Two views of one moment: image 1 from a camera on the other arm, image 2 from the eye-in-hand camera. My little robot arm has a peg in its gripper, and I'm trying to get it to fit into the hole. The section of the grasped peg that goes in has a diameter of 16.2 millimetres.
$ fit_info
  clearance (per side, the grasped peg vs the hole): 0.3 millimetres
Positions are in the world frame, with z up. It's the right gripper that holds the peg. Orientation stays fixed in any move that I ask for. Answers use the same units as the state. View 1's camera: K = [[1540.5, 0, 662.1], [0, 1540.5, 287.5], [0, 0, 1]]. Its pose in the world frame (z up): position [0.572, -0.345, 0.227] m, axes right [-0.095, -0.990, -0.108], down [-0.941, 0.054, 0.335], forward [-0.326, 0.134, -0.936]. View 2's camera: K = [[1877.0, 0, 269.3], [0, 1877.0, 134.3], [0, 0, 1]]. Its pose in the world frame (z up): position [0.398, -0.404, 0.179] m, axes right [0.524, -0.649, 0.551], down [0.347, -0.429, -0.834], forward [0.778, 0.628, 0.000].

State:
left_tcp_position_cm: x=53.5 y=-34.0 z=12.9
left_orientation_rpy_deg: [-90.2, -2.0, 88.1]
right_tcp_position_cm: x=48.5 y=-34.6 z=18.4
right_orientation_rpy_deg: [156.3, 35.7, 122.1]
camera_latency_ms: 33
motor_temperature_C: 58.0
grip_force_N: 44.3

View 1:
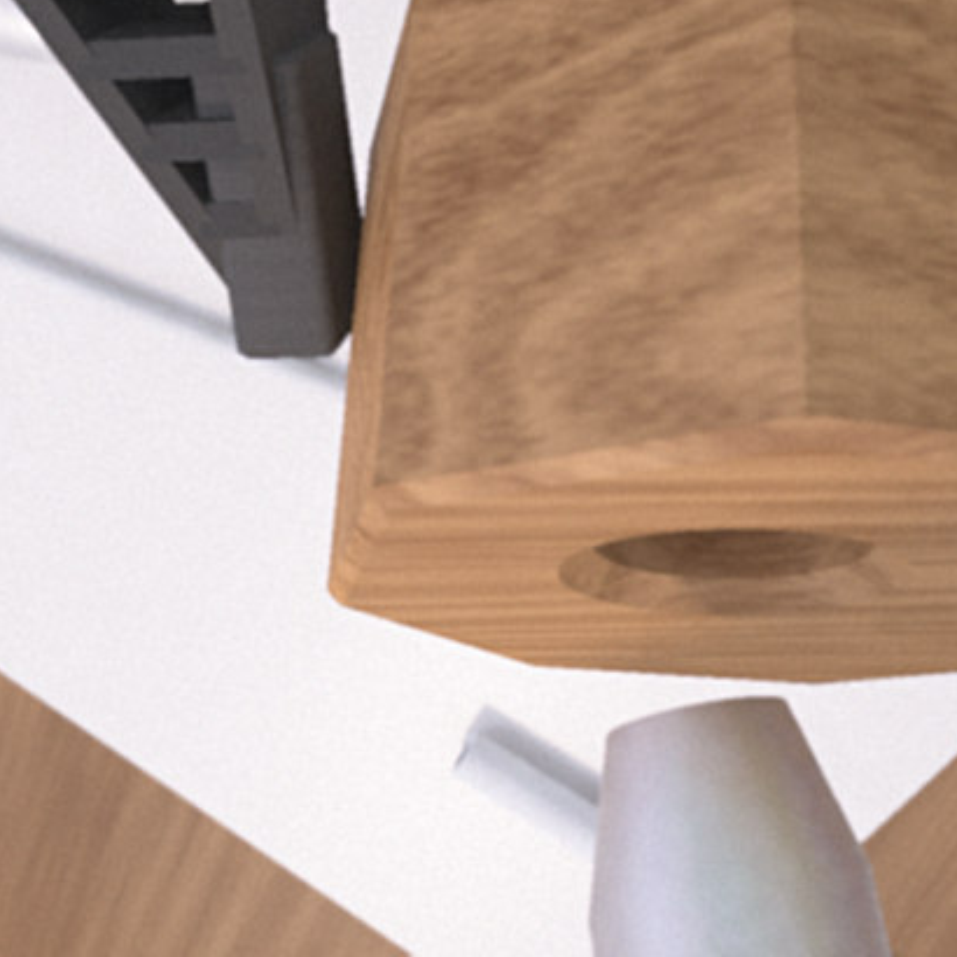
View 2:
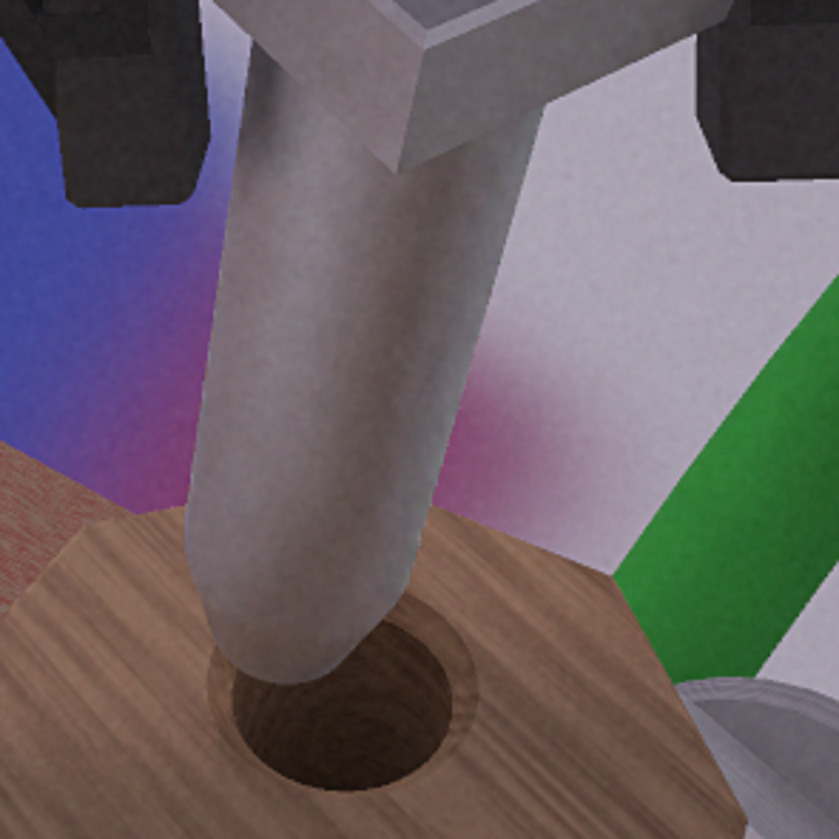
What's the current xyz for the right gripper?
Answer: x=48.5 y=-34.6 z=18.4

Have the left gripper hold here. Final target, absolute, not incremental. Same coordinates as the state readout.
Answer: x=53.5 y=-34.0 z=12.9
